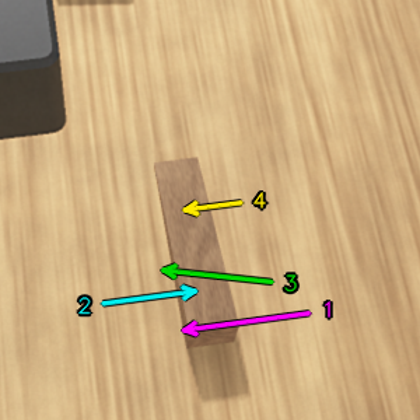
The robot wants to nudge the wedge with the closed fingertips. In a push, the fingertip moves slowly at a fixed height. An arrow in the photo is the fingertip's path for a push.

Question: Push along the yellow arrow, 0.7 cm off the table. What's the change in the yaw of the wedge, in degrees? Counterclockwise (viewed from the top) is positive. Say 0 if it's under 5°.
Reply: 18
